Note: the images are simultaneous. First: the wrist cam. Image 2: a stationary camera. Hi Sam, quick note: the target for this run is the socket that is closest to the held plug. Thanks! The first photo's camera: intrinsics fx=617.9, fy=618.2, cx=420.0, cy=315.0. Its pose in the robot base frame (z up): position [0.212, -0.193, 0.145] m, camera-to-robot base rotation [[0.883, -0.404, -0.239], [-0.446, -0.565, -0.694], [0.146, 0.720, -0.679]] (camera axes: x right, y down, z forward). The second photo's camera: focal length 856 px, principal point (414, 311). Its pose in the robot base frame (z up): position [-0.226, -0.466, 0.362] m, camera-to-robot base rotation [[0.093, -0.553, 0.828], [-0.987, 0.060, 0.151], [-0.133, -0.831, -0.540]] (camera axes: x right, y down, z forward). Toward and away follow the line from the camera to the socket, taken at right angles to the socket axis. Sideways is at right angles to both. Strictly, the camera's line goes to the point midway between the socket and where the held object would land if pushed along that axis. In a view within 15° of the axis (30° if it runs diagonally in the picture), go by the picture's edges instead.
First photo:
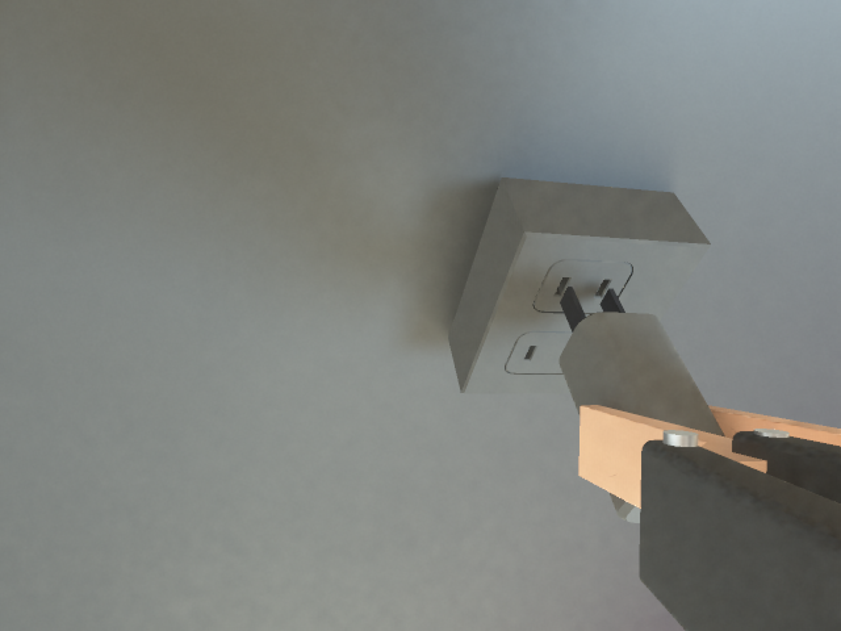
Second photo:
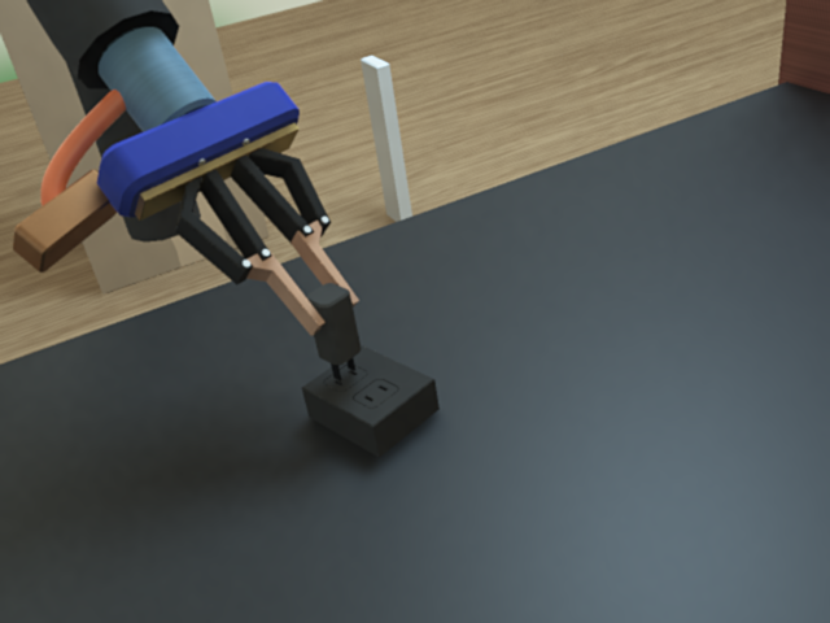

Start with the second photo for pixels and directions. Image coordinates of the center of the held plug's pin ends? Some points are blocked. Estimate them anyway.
(345, 374)

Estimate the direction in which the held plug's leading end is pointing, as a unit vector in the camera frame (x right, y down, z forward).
[0.13, 0.83, 0.54]

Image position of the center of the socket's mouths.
(345, 377)

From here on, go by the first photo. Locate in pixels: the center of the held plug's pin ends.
(586, 294)

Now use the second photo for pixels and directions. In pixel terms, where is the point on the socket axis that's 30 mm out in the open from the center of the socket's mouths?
(337, 340)

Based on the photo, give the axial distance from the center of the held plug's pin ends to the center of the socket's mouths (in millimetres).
2.7 mm

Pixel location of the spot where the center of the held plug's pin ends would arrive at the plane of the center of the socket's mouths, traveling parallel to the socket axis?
(345, 377)

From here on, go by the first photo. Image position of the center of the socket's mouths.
(582, 288)

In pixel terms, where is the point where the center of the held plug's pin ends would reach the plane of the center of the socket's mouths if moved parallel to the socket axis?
(582, 288)

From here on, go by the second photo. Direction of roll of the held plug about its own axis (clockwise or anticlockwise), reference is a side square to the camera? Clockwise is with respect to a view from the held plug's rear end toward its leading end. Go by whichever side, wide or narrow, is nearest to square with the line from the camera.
anticlockwise

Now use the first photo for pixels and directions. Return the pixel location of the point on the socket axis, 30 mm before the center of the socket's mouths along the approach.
(620, 369)

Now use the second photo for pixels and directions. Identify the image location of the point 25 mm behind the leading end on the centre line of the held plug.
(338, 343)

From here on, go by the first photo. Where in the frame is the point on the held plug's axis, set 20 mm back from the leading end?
(611, 347)
